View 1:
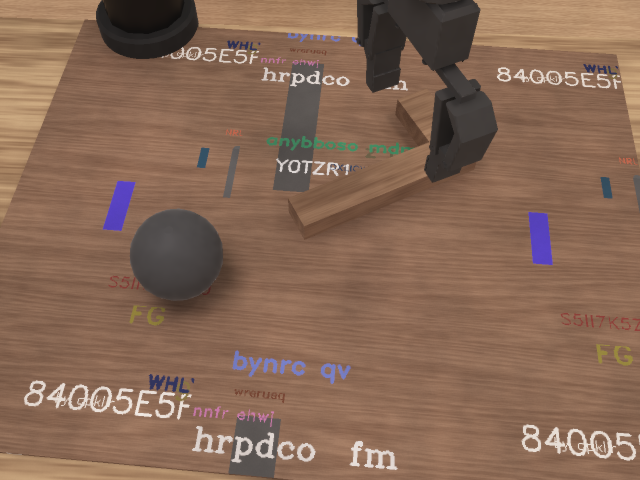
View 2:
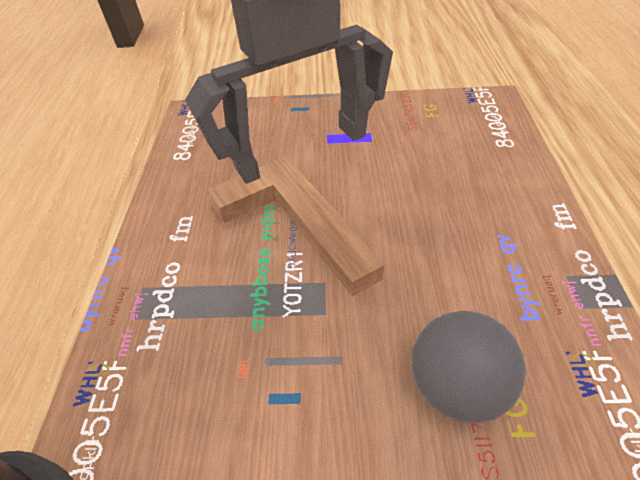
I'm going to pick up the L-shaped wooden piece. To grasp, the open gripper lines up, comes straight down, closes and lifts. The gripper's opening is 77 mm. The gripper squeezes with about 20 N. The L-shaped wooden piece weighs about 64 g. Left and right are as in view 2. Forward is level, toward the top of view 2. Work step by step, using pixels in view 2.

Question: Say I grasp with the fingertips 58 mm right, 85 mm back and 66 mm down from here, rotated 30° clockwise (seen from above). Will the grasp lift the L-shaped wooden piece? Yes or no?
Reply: Open fingertips: [332, 294] and [437, 293]
Their height above the table: 4 mm
Way in: clear.
The fingers overlap it by 15 mm from their tips.
They only catch its edge, so the first finger pushes it aside.
Answer: No
